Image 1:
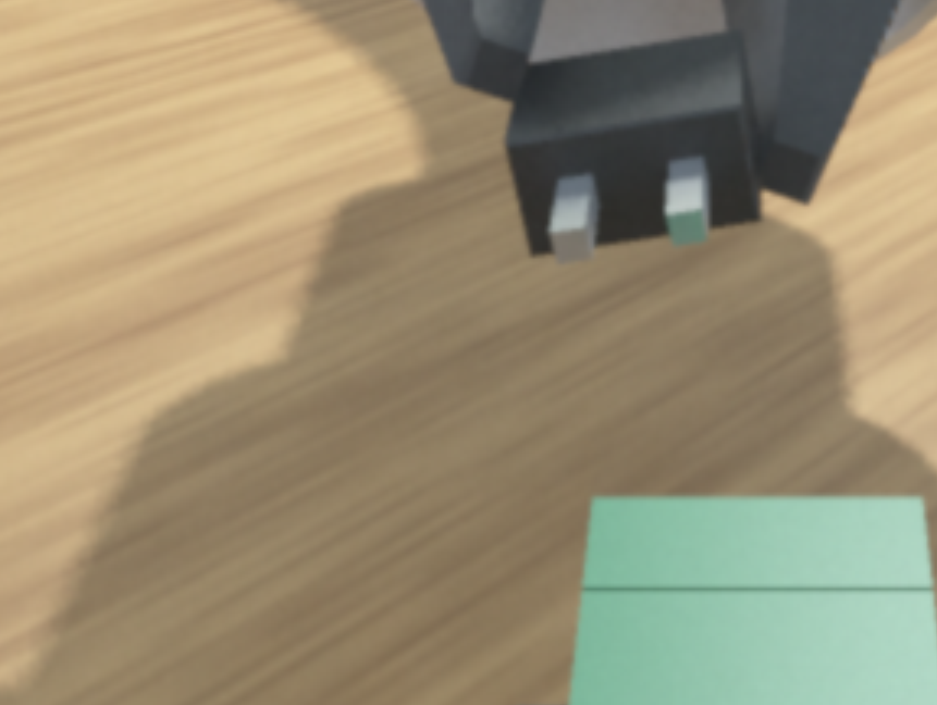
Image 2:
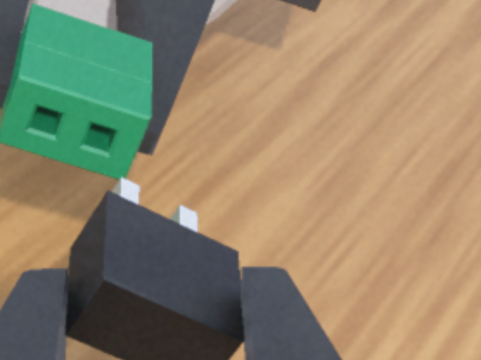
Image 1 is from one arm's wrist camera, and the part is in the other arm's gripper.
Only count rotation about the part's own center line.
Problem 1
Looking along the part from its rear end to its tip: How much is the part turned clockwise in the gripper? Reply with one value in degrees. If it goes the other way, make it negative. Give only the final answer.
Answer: +30
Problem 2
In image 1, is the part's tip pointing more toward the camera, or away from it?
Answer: Toward
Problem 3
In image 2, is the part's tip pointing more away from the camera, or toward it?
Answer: Away
